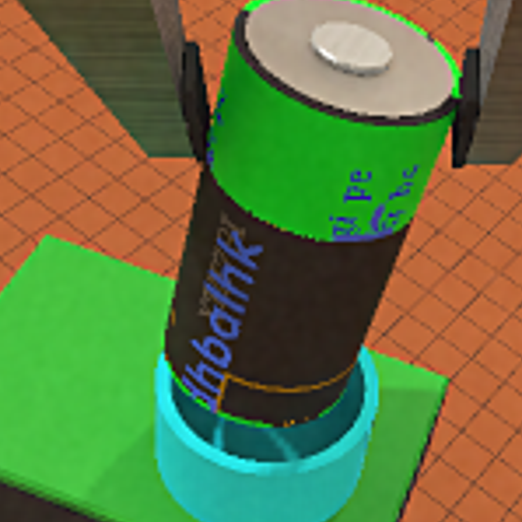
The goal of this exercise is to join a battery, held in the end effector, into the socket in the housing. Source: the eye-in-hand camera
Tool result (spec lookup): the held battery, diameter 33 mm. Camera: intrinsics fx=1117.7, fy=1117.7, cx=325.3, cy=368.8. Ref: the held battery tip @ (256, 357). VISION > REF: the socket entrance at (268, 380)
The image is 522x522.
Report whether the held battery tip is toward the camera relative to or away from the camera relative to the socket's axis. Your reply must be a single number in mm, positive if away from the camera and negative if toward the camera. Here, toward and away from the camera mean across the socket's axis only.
+2.7
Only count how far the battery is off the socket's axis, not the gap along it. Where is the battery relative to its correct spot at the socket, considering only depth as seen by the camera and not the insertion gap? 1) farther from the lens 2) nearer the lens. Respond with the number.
1
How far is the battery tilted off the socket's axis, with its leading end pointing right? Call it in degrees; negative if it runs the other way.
-8
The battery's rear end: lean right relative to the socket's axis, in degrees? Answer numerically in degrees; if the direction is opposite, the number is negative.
+8
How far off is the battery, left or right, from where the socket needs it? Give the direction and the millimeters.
2.5 mm left
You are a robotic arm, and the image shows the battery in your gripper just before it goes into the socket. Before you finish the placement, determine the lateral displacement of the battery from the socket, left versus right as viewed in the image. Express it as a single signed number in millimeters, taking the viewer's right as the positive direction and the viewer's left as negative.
-2.5 mm
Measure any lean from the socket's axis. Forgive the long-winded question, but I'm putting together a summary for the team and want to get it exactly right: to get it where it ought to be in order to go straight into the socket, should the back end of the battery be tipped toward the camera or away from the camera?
Toward
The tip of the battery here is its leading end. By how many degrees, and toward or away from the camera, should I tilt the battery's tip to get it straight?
7 degrees, away from the camera.
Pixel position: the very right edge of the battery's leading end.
(347, 376)
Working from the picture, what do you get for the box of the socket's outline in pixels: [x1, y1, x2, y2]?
[169, 306, 365, 462]
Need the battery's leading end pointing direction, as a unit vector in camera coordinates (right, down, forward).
[-0.26, 0.68, 0.69]
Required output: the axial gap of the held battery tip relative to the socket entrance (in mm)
2.9 mm
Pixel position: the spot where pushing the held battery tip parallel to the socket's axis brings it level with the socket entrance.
(255, 367)
